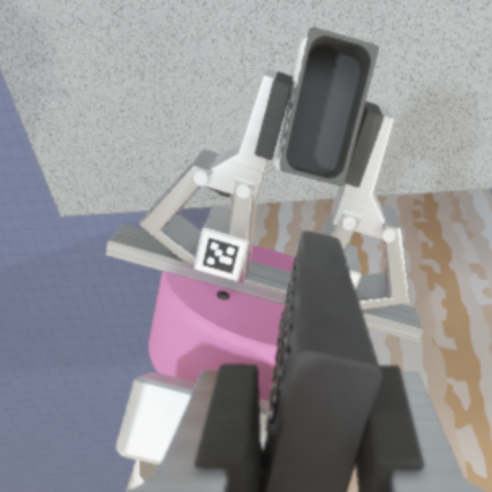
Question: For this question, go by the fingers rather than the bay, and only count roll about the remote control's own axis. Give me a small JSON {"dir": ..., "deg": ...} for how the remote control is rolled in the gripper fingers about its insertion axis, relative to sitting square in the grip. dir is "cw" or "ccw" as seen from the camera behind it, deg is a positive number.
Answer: {"dir": "cw", "deg": 13.0}
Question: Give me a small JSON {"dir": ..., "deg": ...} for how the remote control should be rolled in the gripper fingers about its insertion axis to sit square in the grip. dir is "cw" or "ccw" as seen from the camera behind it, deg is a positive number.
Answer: {"dir": "ccw", "deg": 13.0}
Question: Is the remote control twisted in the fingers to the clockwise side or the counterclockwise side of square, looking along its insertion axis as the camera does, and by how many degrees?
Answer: the clockwise side, 13.0 degrees
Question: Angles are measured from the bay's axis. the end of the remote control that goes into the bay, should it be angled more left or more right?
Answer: left
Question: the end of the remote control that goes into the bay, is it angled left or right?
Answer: right
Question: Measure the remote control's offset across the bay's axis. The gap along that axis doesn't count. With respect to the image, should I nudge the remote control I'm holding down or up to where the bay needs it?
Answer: up
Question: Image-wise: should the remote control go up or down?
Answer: Up
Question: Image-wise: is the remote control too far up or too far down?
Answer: Too far down
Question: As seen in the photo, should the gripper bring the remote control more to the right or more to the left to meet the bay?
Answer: It should bring it more to the right.
